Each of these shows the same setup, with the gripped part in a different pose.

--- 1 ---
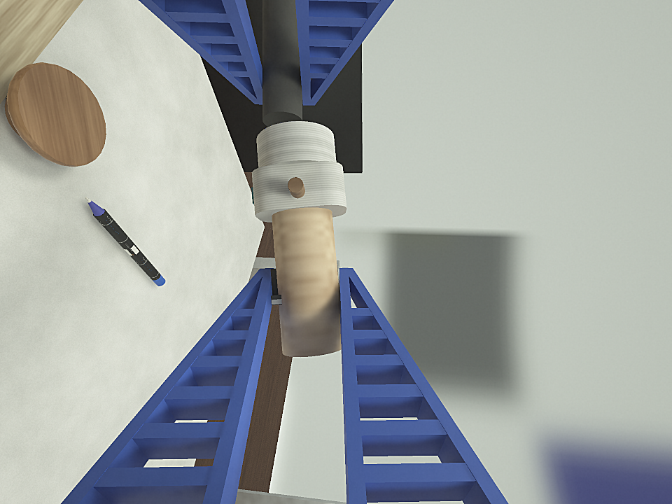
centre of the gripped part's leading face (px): (295, 139)
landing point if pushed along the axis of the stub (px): (295, 117)

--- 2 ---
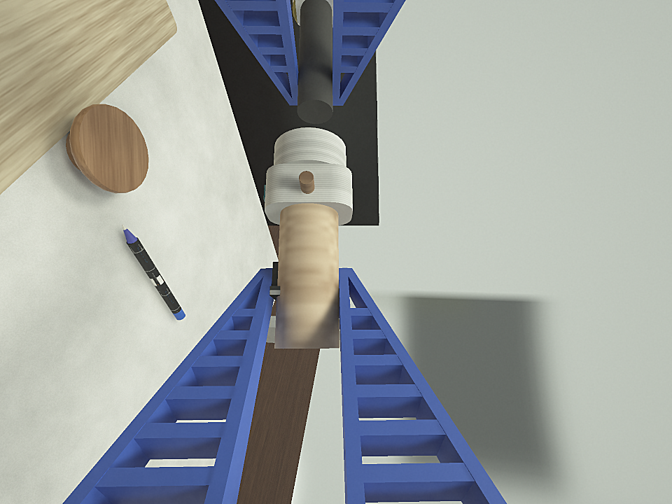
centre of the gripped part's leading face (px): (310, 149)
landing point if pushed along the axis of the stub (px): (311, 109)

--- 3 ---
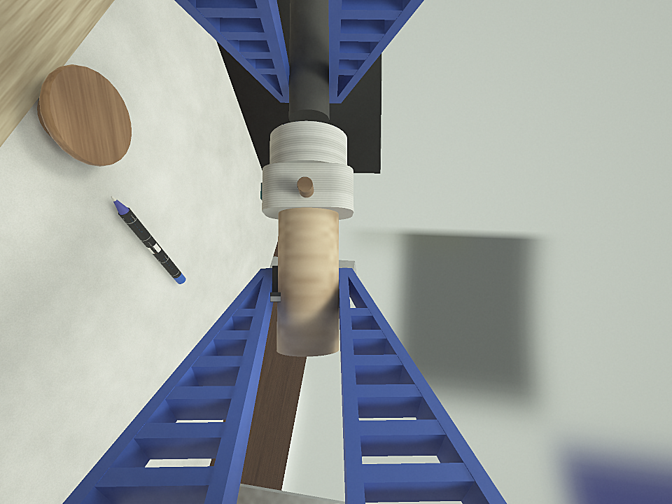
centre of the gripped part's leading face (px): (309, 138)
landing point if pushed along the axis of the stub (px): (309, 119)

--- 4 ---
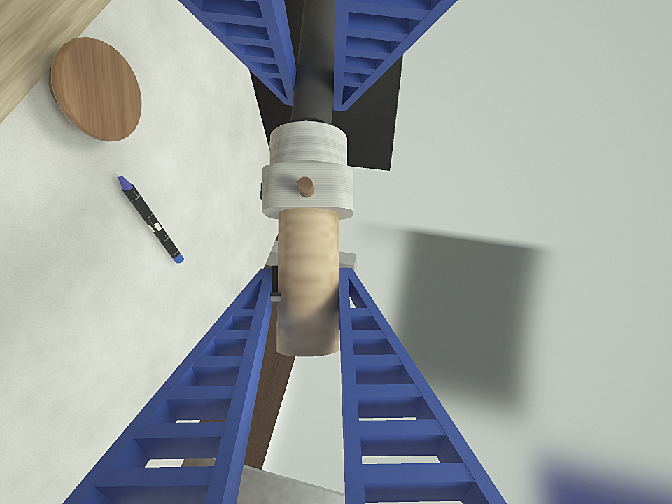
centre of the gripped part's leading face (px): (309, 138)
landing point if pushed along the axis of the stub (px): (310, 126)
